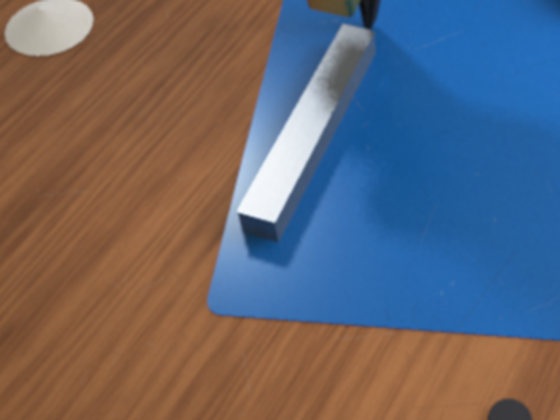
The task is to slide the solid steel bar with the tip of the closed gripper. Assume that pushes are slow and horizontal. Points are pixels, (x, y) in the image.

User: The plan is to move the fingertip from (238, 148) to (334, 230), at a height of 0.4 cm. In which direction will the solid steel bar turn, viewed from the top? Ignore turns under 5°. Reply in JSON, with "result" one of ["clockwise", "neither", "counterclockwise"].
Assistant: {"result": "counterclockwise"}
